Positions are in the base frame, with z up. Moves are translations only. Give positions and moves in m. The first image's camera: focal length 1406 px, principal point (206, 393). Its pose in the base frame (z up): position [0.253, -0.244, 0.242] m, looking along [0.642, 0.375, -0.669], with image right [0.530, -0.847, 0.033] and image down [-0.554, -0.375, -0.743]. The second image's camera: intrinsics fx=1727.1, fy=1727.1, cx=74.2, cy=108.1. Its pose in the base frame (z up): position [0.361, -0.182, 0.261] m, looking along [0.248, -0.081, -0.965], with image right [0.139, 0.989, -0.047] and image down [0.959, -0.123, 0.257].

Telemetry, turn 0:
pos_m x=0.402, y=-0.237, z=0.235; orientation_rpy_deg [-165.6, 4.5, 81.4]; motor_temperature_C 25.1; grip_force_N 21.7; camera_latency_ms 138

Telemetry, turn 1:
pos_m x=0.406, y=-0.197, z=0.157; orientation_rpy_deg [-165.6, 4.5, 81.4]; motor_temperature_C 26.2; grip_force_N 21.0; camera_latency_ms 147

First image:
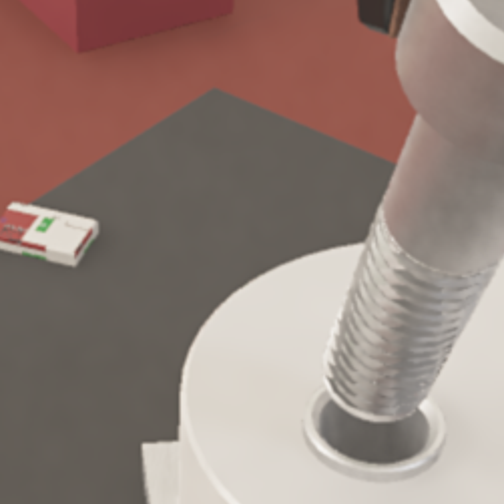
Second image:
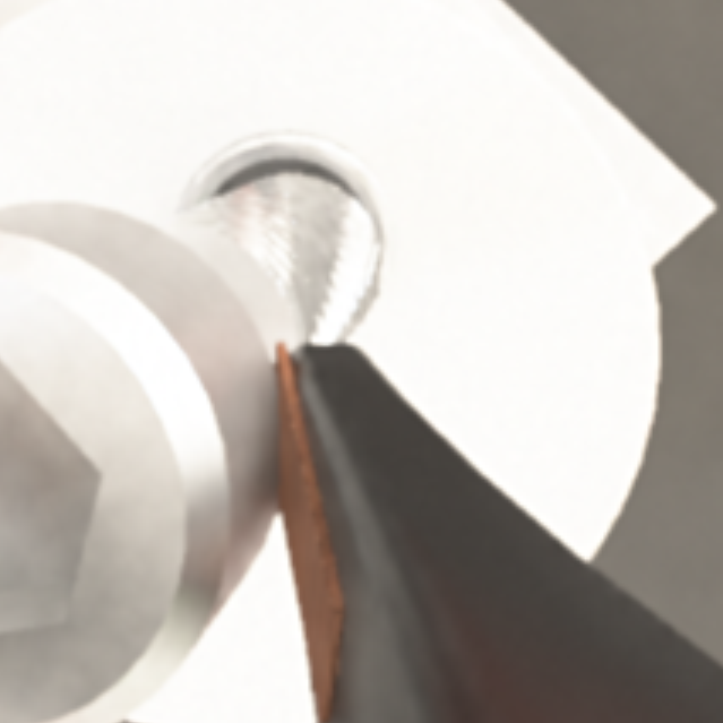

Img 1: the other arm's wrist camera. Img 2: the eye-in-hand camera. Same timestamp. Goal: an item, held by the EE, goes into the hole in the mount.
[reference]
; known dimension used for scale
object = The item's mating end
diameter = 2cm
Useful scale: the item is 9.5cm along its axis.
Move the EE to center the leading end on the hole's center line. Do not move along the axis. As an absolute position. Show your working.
Now at x=0.406, y=-0.197, z=0.157
Move by x=0.002, y=0.000, z=0.000
x: 0.406 + 0.002 = 0.408
y: -0.197 + 0.000 = -0.197
z: 0.157 + 0.000 = 0.157
Answer: x=0.408, y=-0.197, z=0.157
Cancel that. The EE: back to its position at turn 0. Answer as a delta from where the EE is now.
x=-0.004, y=-0.040, z=0.078
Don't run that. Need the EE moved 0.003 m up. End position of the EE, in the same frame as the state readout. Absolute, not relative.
x=0.406, y=-0.197, z=0.160
